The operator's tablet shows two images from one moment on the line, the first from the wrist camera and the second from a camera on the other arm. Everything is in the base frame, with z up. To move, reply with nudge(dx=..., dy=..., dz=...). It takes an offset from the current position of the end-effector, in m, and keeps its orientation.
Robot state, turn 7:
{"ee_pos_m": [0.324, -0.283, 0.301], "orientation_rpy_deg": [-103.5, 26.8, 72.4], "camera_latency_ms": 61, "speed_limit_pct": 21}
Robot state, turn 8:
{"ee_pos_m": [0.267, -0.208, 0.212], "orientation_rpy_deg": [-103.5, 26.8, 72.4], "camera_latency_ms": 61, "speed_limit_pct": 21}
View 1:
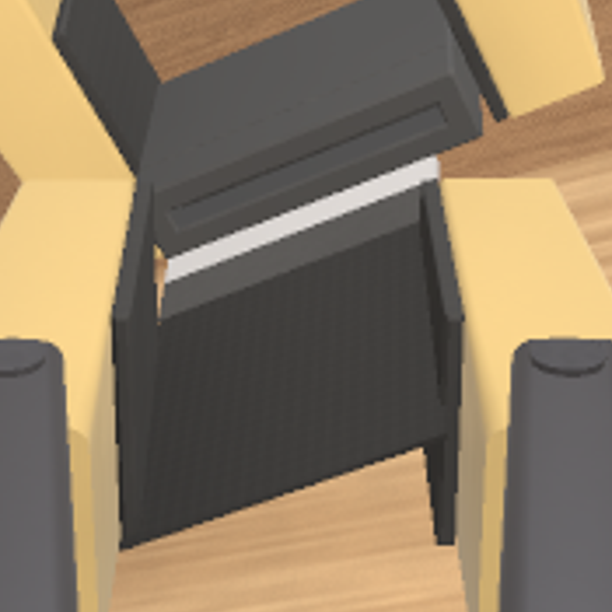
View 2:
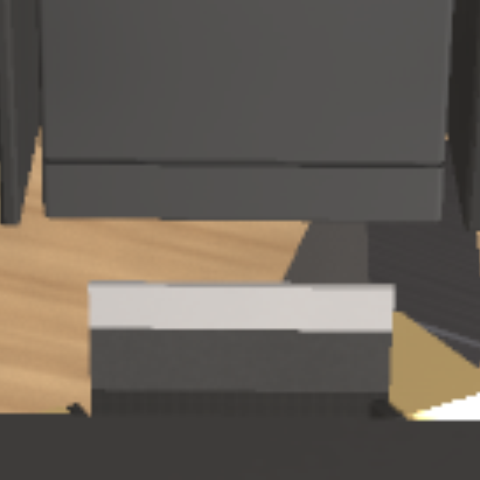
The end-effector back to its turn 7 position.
nudge(dx=0.057, dy=-0.075, dz=0.089)

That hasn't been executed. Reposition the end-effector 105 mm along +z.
nudge(dx=0.000, dy=0.000, dz=0.105)
